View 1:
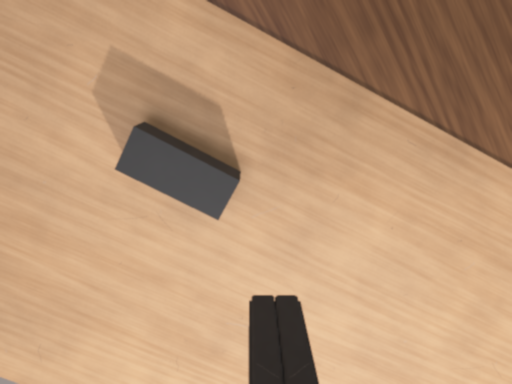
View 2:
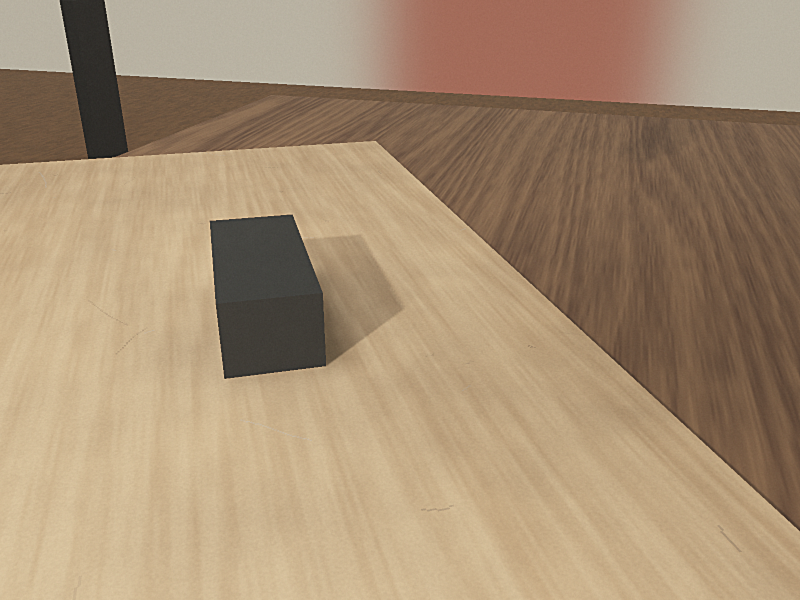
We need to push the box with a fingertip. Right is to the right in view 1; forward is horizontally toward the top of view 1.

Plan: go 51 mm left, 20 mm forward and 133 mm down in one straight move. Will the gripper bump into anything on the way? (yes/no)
yes
